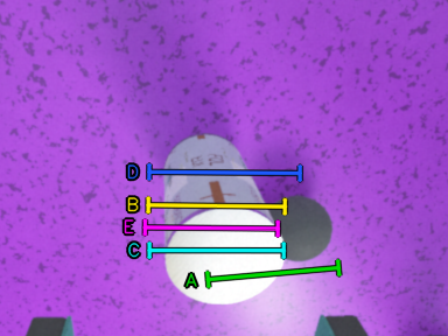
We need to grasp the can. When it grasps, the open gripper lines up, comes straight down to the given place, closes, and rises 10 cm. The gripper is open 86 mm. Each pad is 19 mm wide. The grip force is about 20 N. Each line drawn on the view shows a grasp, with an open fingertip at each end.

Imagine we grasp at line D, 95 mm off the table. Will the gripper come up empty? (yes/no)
yes
